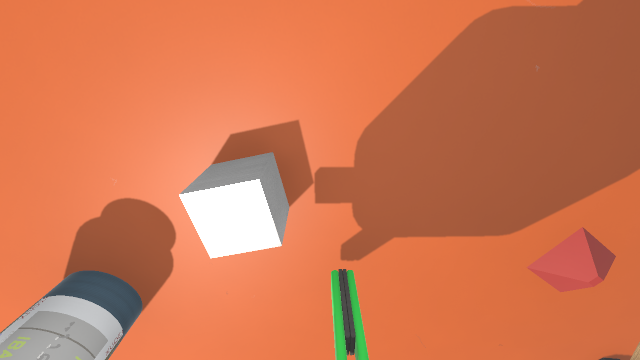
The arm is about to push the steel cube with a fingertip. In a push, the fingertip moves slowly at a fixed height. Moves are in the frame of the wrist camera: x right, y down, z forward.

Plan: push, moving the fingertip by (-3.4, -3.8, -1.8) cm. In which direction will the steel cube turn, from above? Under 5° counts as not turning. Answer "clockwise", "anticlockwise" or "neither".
anticlockwise

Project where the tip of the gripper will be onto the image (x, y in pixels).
(255, 194)
